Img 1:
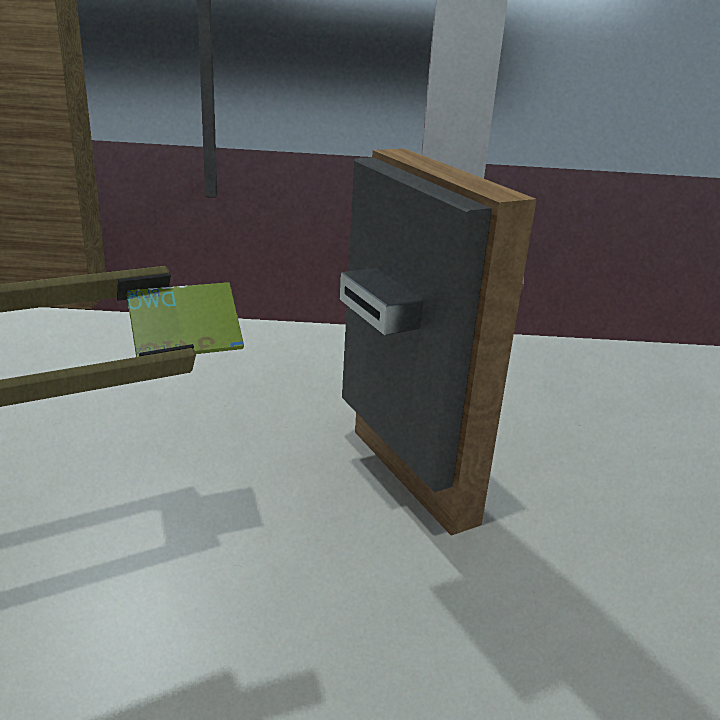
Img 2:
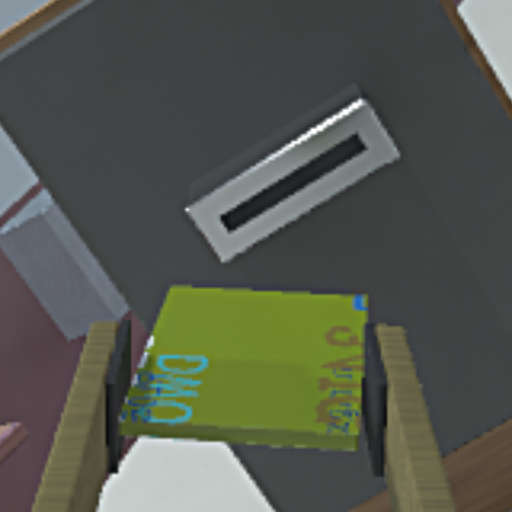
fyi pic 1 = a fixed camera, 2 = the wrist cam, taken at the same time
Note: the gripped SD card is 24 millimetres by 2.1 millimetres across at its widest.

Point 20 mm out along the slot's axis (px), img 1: (307, 311)
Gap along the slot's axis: 4.24 cm
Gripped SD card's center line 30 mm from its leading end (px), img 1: (138, 324)

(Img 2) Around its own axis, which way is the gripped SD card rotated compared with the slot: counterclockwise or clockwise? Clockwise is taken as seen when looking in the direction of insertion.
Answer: Clockwise

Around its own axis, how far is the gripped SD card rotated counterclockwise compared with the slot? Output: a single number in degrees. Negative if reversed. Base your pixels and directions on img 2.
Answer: -33

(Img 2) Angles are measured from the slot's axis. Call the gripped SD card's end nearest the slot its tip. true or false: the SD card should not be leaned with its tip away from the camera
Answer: false
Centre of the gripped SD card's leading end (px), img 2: (268, 298)
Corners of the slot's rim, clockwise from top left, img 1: (344, 285), (380, 312), (379, 321), (344, 293)
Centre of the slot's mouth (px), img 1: (361, 302)
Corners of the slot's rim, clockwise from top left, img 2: (218, 217), (356, 132), (367, 149), (229, 233)
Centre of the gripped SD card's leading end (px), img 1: (236, 314)
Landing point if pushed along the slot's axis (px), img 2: (265, 199)
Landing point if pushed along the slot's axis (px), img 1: (354, 297)

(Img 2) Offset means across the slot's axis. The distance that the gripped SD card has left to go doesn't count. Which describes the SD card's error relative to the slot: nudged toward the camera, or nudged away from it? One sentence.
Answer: It's nudged away from the camera.

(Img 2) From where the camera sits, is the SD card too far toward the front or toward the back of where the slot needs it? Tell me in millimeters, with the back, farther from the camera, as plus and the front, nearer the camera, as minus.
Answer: +2.2 mm

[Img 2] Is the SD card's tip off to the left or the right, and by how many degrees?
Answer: The right, 6°
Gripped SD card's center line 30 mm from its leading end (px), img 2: (239, 424)
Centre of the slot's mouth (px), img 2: (292, 183)
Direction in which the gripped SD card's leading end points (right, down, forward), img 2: [0.11, -0.32, 0.94]
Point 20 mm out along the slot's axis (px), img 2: (296, 223)
